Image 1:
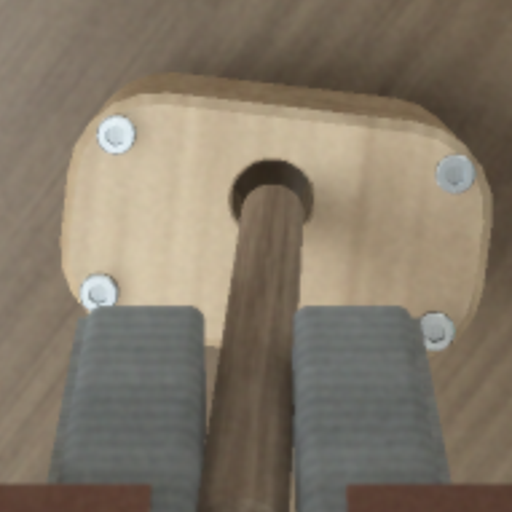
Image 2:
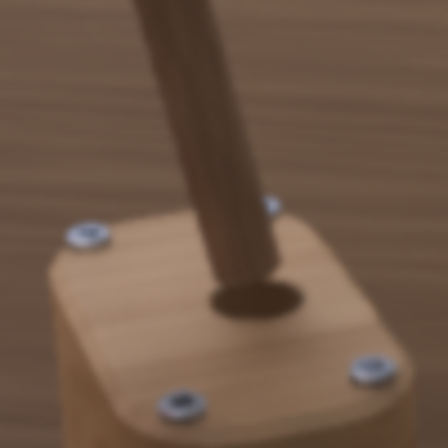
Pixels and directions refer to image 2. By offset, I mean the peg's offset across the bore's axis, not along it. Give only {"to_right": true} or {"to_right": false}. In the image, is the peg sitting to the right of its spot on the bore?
{"to_right": false}
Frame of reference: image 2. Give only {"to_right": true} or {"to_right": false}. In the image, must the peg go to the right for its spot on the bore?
{"to_right": true}
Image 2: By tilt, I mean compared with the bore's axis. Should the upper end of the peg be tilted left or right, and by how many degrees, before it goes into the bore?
Right, 11 degrees
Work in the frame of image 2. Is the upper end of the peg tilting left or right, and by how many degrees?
Left, 11 degrees
